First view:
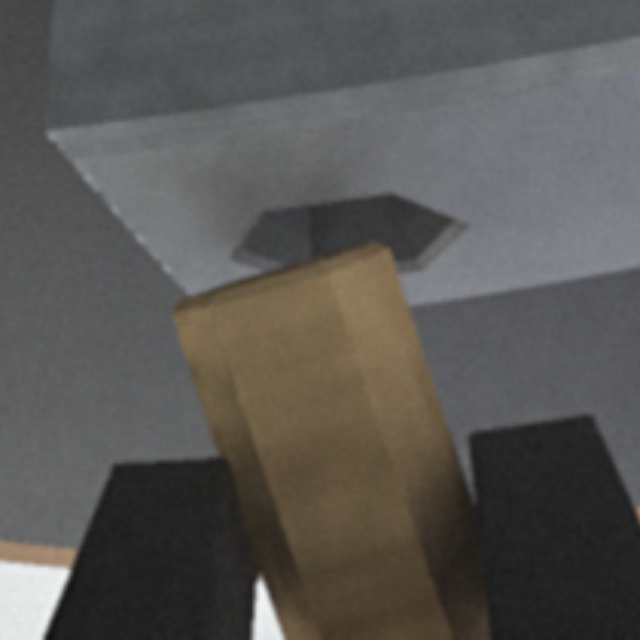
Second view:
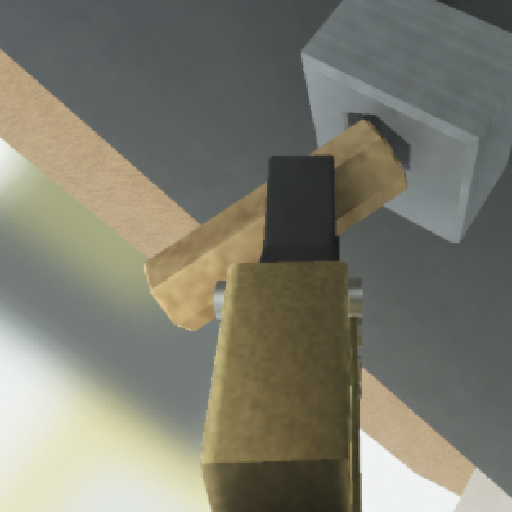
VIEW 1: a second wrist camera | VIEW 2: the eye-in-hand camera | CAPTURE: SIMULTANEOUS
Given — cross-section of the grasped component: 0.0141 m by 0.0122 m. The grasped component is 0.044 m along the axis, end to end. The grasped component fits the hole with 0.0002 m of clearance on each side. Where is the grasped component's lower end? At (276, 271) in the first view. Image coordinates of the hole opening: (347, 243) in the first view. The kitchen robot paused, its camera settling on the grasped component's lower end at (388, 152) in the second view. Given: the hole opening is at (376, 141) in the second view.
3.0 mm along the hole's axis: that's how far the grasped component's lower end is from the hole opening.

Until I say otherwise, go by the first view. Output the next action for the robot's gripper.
Tilt the grasped component's tail end 13 degrees left and 24 degrees toward the camera, pivoting on its tip. Twist it 3 degrees counterclockwise, as seen from its tail end. Move the grasped component 4.6 mm right and 3.5 mm away from the camera. Then push it straight in.
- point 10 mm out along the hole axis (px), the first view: (360, 388)
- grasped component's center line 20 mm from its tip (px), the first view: (375, 565)
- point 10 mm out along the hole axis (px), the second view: (346, 183)
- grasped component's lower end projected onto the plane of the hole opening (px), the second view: (397, 139)
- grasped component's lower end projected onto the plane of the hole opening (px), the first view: (273, 227)

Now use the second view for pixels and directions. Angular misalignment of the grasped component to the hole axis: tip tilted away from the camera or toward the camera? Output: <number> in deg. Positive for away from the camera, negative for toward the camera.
-18

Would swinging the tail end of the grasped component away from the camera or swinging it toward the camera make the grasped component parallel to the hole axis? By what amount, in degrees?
toward, 18 degrees

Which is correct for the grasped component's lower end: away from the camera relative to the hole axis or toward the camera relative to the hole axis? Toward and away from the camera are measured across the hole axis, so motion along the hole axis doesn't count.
toward

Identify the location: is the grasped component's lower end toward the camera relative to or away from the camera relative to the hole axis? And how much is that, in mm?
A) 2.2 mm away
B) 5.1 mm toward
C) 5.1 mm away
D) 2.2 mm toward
B

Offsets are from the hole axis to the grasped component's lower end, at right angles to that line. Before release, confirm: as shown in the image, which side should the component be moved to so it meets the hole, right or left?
Left
